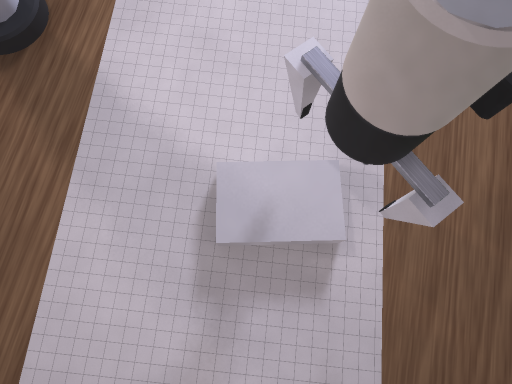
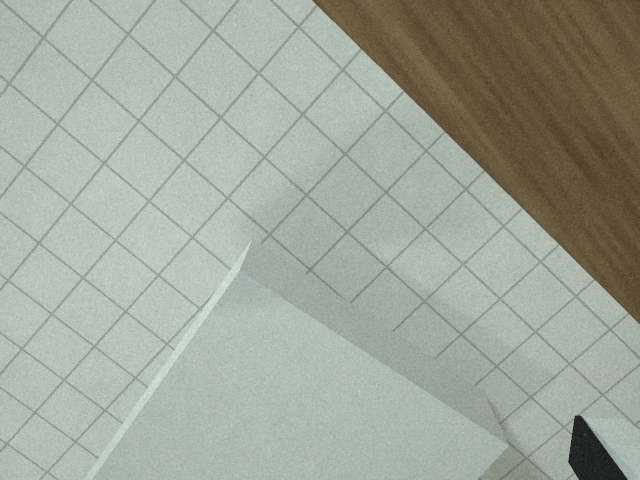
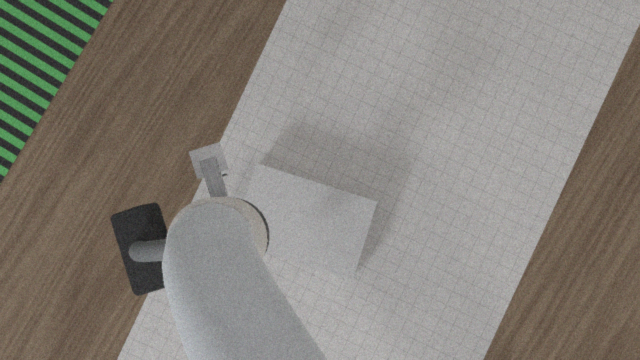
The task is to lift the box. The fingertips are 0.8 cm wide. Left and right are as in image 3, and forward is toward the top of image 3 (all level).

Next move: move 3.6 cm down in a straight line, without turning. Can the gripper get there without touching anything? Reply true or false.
true
